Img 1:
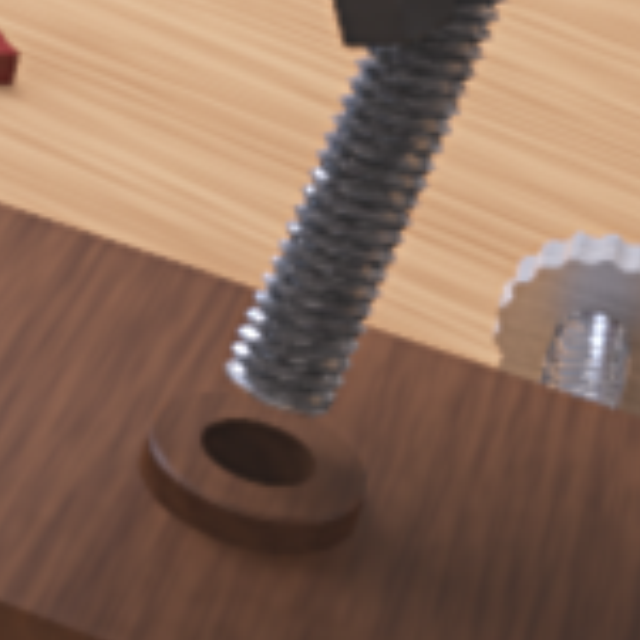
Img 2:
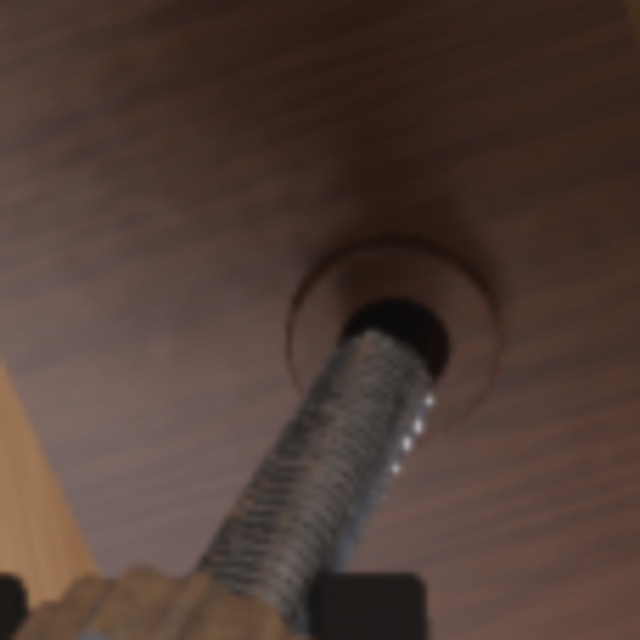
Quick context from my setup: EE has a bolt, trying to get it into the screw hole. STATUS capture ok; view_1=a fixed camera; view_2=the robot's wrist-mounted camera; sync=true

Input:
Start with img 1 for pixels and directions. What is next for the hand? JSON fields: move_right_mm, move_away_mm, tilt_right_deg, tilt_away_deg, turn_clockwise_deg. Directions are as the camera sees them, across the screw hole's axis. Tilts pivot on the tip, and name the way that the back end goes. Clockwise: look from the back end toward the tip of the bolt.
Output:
{"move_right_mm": 0.0, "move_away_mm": -1.7, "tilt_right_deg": -6, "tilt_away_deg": -13, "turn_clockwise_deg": 0}
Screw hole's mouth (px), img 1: [258, 452]
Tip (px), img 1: [276, 392]
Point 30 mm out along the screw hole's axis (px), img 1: [346, 157]
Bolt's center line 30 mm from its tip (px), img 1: [408, 82]
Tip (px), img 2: [377, 382]
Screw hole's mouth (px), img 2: [394, 349]
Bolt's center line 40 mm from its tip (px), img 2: [241, 623]
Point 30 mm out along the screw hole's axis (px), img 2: [403, 517]
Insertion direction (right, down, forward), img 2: [0.09, -0.46, 0.88]
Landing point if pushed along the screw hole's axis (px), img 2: [376, 355]
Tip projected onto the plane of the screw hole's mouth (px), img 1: [261, 442]
